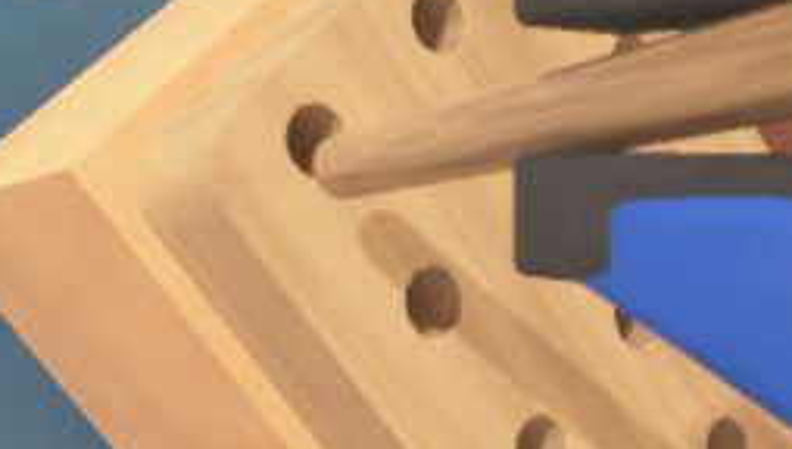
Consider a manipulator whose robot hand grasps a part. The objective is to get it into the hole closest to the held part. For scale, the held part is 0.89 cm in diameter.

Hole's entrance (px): (318, 140)
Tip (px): (342, 167)
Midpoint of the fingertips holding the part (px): (570, 91)
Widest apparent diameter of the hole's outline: 75 px
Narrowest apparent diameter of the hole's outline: 62 px
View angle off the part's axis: 30°
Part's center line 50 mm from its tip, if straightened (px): (647, 114)
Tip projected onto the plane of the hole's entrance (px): (302, 174)
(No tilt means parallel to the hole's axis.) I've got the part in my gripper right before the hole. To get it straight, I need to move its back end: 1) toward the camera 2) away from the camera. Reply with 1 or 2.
2
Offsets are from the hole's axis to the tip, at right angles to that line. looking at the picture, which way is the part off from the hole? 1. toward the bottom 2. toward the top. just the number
1
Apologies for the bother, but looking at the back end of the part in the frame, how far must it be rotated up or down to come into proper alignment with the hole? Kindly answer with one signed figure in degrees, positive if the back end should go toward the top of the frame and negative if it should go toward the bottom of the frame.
-2°
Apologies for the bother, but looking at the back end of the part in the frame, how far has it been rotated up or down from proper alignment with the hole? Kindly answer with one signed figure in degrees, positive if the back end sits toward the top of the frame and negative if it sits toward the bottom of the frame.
+2°
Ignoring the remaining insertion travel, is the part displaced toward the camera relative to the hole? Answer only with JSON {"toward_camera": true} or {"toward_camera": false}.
{"toward_camera": true}
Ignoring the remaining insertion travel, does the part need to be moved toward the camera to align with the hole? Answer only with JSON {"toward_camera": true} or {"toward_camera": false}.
{"toward_camera": false}
